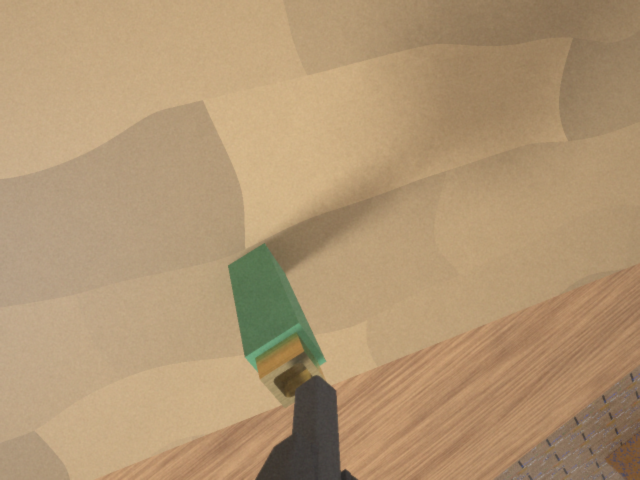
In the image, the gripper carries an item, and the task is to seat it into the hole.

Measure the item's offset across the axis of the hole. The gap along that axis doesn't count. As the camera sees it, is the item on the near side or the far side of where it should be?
the near side
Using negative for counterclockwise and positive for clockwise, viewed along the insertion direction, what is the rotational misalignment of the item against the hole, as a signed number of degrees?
-15°
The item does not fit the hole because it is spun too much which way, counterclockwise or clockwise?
counterclockwise
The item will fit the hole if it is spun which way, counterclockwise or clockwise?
clockwise
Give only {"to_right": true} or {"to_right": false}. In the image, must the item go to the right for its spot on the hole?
{"to_right": false}
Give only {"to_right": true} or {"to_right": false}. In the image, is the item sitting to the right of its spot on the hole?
{"to_right": true}
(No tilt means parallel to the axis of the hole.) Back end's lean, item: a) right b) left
b
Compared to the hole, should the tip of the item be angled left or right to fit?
Left.
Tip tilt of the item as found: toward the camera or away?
As found, the tip is tilted 5° away from the camera.
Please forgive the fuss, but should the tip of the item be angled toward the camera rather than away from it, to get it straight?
Yes
